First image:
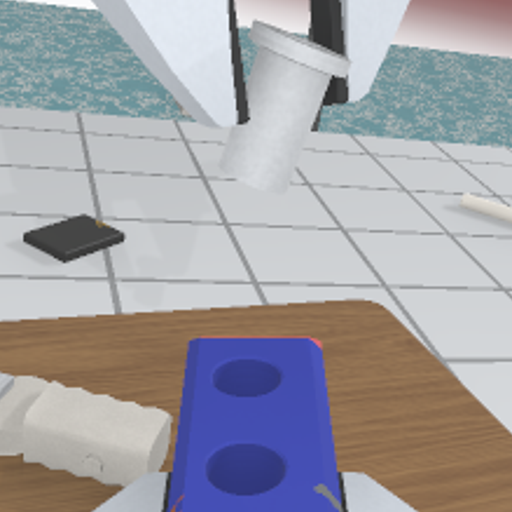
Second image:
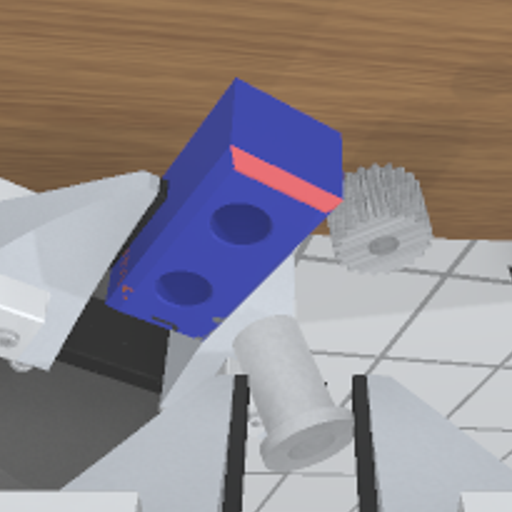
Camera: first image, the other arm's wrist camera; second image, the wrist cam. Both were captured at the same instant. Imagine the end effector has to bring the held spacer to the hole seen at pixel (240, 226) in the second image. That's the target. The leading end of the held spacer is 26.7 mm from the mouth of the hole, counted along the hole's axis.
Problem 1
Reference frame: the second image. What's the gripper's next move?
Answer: Swing the held spacer's tail end 22° left and 4° towards the camera, pivoting on its leading end. Move the held spacer 5 mm left and 6 mm away from the camera. Then push it straight in.
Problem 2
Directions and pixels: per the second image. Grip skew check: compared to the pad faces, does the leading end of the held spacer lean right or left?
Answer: Left
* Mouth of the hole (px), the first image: (246, 375)
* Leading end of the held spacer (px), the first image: (252, 178)
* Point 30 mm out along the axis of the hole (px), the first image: (245, 175)
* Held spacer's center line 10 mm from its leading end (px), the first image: (279, 104)
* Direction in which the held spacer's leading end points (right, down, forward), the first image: [-0.35, 0.82, 0.45]
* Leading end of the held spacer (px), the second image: (265, 335)
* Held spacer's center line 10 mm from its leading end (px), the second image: (290, 395)
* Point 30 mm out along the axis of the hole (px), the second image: (230, 378)
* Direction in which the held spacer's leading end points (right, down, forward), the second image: [-0.36, -0.79, 0.49]
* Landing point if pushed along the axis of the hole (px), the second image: (270, 200)
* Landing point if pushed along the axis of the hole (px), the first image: (253, 347)
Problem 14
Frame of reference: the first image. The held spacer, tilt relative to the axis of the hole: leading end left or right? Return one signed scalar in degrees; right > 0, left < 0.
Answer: -21
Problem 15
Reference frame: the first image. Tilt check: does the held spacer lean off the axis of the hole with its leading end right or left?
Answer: Left
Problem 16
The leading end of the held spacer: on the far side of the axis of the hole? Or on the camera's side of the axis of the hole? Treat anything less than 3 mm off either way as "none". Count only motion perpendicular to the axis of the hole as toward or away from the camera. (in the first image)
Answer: Far side
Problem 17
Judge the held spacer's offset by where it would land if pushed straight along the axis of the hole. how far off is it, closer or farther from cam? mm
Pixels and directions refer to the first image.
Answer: farther, 8 mm
